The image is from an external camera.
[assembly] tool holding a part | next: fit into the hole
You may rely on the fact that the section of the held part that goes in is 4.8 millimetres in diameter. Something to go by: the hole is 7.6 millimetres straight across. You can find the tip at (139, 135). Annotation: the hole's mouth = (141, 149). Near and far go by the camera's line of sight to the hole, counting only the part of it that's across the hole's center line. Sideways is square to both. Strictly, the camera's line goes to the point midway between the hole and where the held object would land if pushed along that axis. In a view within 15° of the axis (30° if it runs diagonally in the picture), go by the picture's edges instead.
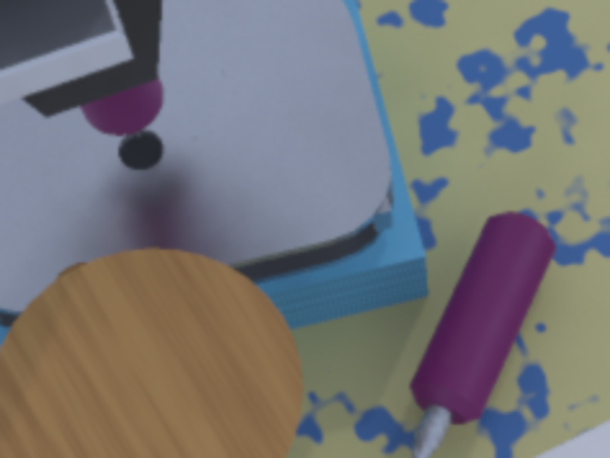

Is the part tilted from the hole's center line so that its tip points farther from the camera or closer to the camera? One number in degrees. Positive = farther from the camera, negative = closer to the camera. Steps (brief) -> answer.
If it were straight, the part would be seen about 28° from end-on
It's seen about 27° from end-on
Its rear end leans 28 - 27 = 1° closer to the camera, so its tip points farther from the camera
Answer: 1
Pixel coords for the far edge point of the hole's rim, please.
(134, 130)
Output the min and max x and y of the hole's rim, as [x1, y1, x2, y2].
[118, 129, 163, 170]
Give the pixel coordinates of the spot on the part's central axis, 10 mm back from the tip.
(127, 109)
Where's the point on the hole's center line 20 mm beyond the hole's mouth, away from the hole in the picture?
(120, 93)
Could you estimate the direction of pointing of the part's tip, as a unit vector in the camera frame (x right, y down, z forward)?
[0.04, 0.33, 0.94]
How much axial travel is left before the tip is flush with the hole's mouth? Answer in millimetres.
2.3 mm
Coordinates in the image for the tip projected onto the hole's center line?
(138, 143)
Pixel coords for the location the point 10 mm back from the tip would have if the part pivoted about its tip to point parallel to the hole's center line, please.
(129, 107)
